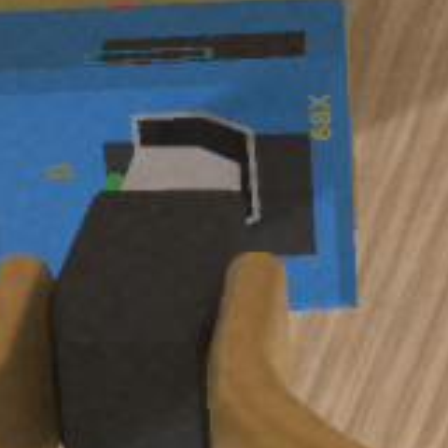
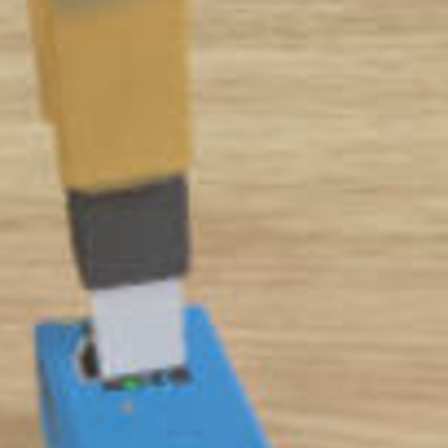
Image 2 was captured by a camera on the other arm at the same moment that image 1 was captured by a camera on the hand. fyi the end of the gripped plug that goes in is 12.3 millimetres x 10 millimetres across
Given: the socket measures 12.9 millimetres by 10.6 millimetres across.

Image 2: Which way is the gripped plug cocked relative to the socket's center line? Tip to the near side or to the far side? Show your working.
Tip at [138, 353]
20 mm back along its center line: [128, 233]
If it were straight, that would be at [136, 229]
The difference has a component of 3.3 px to the near side
At about 3.23 px/mm, that's 3.3 / 3.23 = 1.0 mm
Its rear end leans asin(1.0 / 20) = 3° that way, so its tip points to the far side
Final answer: Far side

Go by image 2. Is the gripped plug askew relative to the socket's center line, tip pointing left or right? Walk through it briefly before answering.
Tip at [138, 353]
20 mm back along its center line: [128, 233]
If it were straight, that would be at [136, 229]
The difference has a component of 8.6 px left
At about 7.12 px/mm, that's 8.6 / 7.12 = 1.2 mm
Its rear end leans asin(1.2 / 20) = 3° that way, so its tip points right
Final answer: Right

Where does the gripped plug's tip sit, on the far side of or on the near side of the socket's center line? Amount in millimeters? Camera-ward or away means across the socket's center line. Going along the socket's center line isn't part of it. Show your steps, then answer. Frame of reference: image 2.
Image 2: tip at [138, 353], socket at [120, 357]
Image 1: tip at [192, 204], socket at [197, 177]
Let g be the gap along the axis, d the offset away from image 2's camera, and s the offset to the right in image 2
s ≈ 2.7 mm
In image 2 it looks 0.5 mm out along the axis: 0.86 g + 0.52 d = 0.5
In image 1 it looks -0.1 mm across the axis (right is positive): 1.0 d + 0.04 s = -0.1
Solving: g = 0.7 mm, d = -0.2 mm
Final answer: 0.2 mm to the near side
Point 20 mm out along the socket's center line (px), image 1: [183, 270]
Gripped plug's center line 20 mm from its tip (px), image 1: [167, 287]
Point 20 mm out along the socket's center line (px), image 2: [117, 234]
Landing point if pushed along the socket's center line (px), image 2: [138, 357]
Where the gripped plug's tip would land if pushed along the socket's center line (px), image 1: [192, 201]
